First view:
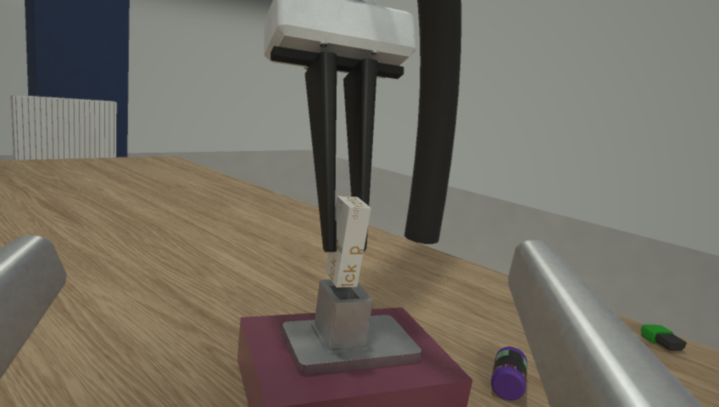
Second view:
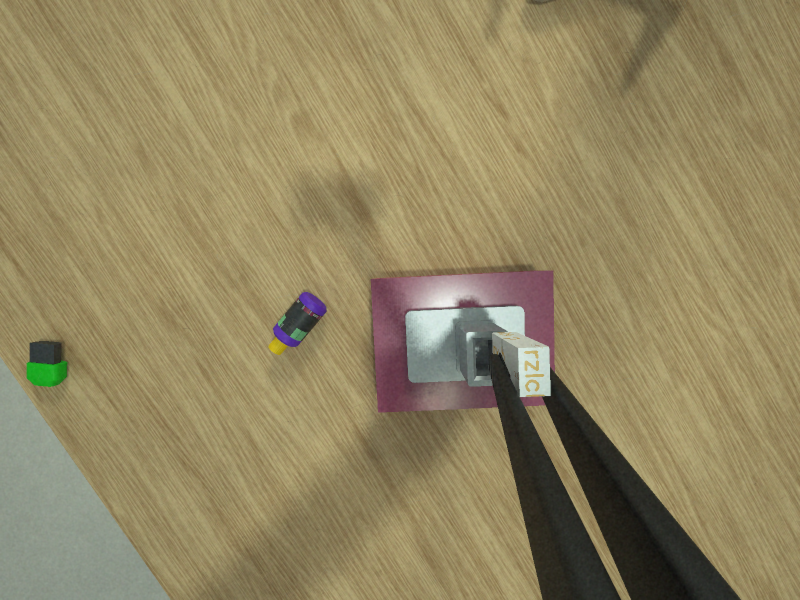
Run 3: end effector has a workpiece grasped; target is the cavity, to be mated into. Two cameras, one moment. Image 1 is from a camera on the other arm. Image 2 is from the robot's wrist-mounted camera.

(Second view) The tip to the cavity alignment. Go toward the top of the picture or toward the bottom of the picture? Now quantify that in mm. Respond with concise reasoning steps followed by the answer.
Tip at (504, 350), cavity at (488, 358)
Gap along the axis ≈ 10.9 mm
Pushed straight in, it lands at (499, 346)
Its miss has a component of 11.8 px toward the top of the picture
Scale that way ≈ 1.63 px/mm
Offset = 11.8 / 1.63 = 7.2 mm
Answer: down, 7.2 mm
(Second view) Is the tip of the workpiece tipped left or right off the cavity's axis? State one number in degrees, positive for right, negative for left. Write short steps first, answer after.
Tip at (504, 350)
50 mm back along its center line: (534, 372)
If it were straight, that would be at (536, 376)
The difference has a component of 2.2 px left
At about 2.31 px/mm, that's 2.2 / 2.31 = 1.0 mm
Its rear end leans asin(1.0 / 50) = 1° that way, so its tip points right
Answer: 1
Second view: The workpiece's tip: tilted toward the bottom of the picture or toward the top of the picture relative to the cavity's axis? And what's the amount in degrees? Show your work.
Tip at (504, 350)
50 mm back along its center line: (534, 372)
If it were straight, that would be at (536, 376)
The difference has a component of 4.3 px toward the top of the picture
At about 2.26 px/mm, that's 4.3 / 2.26 = 1.9 mm
Its rear end leans asin(1.9 / 50) = 2° that way, so its tip points toward the bottom of the picture
Answer: down, 2 degrees
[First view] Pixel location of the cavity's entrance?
(345, 290)
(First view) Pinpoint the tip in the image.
(340, 279)
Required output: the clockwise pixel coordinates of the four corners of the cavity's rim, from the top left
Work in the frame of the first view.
(329, 283), (349, 282), (361, 297), (340, 298)
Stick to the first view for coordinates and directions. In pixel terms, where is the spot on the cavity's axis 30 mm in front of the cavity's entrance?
(351, 246)
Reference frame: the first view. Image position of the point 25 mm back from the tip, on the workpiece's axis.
(347, 241)
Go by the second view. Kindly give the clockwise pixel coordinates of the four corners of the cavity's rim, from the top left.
(475, 341), (499, 340), (500, 376), (477, 377)
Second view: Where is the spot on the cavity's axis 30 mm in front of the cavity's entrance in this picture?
(501, 372)
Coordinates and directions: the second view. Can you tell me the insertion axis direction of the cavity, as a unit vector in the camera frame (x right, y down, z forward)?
[0.01, -0.08, 1.00]
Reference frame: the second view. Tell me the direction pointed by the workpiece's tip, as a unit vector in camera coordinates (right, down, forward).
[0.03, -0.04, 1.00]
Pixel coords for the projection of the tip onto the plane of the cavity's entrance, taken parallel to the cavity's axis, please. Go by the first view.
(338, 295)
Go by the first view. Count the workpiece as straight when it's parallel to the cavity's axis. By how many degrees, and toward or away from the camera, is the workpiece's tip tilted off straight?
2 degrees, away from the camera.
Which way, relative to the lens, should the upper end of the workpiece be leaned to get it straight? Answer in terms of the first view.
Away from the lens
